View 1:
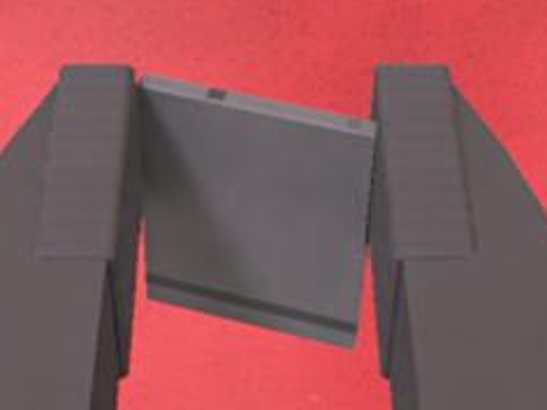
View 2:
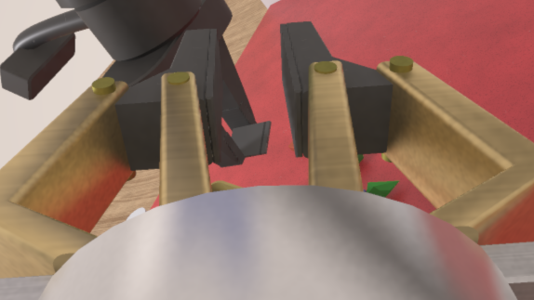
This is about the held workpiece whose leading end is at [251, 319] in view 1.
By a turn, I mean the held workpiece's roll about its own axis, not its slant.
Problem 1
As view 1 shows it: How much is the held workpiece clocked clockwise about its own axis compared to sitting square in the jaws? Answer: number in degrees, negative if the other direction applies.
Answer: 17
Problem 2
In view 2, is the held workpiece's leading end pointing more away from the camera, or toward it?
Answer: Toward
